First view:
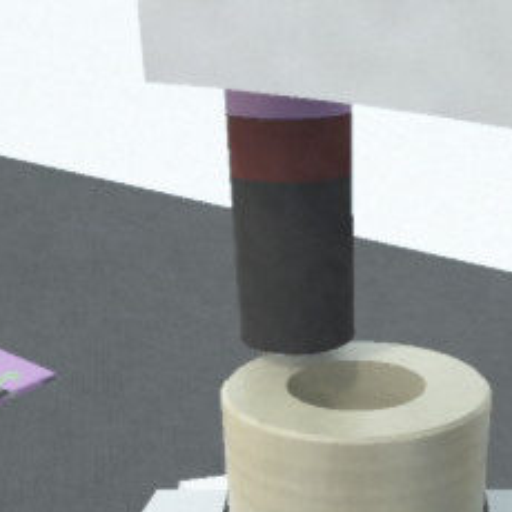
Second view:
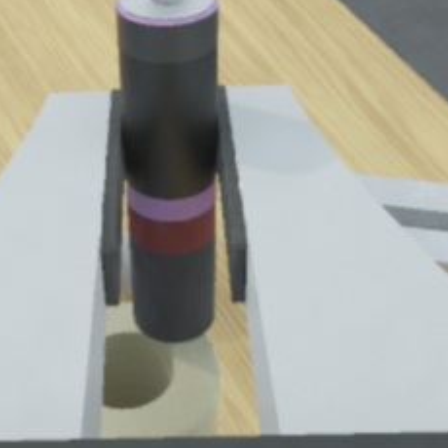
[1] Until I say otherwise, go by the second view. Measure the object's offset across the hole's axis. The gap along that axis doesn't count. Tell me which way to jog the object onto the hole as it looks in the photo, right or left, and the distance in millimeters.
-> Left, 6.4 millimeters

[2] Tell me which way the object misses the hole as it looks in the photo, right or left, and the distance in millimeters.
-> Right, 6.4 millimeters

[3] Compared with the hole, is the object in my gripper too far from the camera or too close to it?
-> It's too far from the camera.

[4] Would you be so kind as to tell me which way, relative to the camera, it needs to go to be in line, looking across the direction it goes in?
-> Toward the camera
